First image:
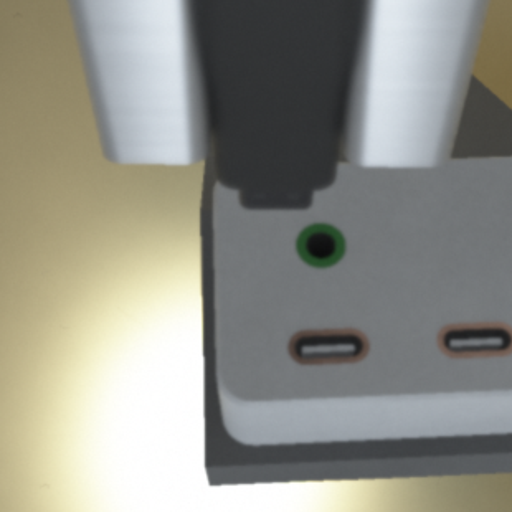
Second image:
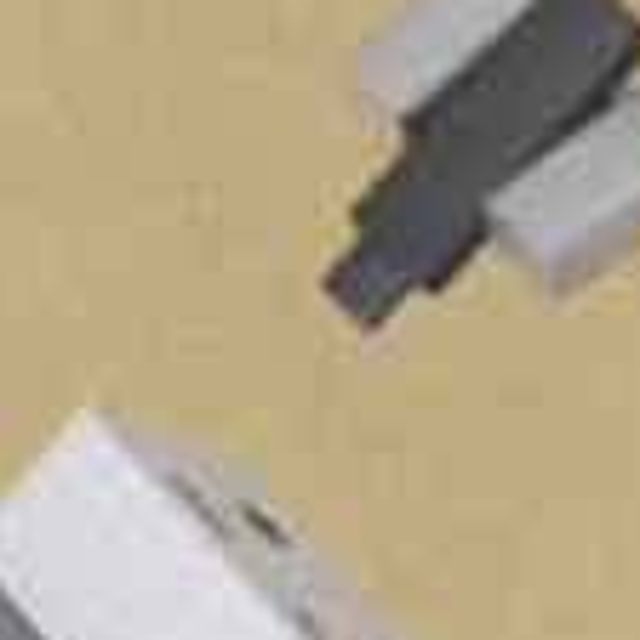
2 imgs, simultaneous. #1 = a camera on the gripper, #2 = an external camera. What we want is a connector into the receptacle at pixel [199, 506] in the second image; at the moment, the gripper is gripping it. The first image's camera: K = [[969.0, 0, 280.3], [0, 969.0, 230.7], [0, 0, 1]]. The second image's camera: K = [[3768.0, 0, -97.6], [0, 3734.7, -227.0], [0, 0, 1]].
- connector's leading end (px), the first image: [275, 201]
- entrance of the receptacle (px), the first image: [328, 346]
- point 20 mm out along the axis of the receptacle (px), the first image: [338, 282]
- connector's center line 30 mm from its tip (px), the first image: [277, 29]
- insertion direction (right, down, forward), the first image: [-0.01, 0.46, 0.89]
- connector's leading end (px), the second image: [344, 309]
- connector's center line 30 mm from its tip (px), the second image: [540, 86]
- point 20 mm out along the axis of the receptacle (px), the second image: [332, 355]
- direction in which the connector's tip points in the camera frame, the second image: [-0.64, 0.76, 0.12]
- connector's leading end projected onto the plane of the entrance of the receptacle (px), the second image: [198, 474]
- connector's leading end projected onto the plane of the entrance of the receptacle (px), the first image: [274, 283]
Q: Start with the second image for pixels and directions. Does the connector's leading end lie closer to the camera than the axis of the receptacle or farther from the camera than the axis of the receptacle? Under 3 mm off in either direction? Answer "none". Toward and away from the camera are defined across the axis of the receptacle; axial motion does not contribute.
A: farther
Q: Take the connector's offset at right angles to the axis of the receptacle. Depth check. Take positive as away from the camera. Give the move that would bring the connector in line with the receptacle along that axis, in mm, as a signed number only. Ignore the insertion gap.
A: -11.1
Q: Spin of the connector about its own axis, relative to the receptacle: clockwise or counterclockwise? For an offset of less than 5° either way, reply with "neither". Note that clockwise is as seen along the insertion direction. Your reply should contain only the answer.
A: neither
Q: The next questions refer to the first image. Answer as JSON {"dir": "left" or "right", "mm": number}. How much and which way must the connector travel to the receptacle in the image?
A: {"dir": "right", "mm": 7.7}
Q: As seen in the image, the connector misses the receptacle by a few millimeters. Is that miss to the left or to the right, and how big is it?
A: To the left, 7.7 mm
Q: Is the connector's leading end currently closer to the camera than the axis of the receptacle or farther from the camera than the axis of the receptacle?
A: farther
